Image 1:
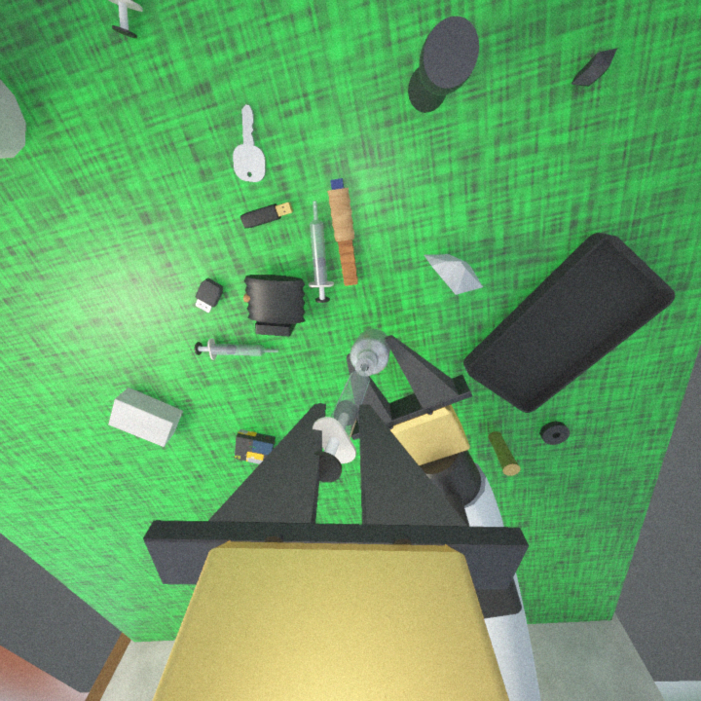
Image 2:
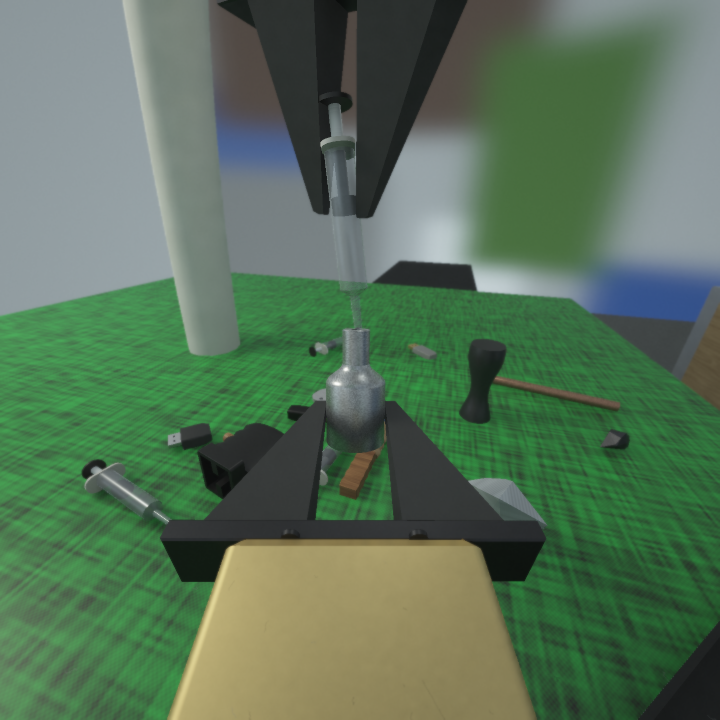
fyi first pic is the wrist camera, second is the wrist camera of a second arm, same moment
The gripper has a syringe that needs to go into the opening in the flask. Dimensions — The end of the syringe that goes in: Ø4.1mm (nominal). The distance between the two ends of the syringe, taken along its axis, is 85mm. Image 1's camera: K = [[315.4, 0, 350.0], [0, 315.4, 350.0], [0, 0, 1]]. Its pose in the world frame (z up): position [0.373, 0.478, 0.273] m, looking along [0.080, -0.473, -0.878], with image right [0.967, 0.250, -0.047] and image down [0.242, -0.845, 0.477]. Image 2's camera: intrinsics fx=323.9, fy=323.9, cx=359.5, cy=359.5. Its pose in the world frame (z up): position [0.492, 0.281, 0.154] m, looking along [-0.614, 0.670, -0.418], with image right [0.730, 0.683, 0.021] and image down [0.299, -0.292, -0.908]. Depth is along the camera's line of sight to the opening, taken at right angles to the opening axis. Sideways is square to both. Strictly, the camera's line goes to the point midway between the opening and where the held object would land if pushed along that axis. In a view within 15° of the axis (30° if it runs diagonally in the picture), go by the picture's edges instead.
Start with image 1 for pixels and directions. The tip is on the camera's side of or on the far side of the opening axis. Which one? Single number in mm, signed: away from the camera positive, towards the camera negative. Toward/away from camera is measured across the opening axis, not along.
-1.4
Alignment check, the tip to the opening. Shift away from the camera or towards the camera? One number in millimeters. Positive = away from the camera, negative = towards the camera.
1.4
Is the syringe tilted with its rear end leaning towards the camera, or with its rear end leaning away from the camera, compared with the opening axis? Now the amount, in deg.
Away, 9.1°
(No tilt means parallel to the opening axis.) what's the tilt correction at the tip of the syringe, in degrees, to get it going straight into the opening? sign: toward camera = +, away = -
-9.1°
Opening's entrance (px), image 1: (364,367)
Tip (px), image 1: (365,365)
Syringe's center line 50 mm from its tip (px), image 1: (345,413)
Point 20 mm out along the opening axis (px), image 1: (359,379)
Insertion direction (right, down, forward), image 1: [0.17, -0.27, 0.95]
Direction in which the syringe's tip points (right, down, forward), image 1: [0.22, -0.41, 0.88]
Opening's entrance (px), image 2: (356,329)
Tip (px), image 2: (358,328)
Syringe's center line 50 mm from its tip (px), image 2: (344,205)
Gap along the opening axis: 0.4 mm
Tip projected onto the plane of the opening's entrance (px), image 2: (358,329)
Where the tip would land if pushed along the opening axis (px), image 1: (365,365)
